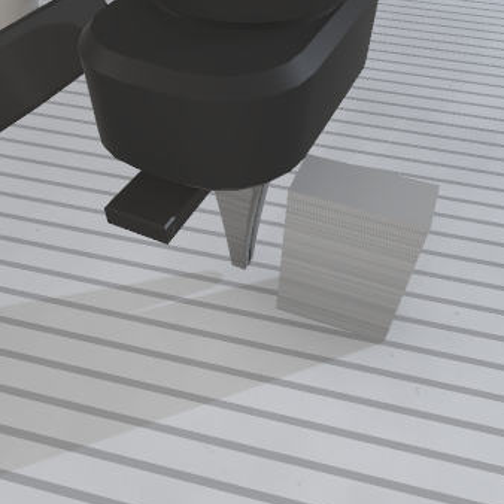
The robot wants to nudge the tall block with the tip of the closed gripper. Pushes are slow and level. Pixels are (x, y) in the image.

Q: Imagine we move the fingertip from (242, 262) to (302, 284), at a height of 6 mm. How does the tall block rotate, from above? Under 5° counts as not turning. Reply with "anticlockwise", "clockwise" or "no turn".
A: no turn
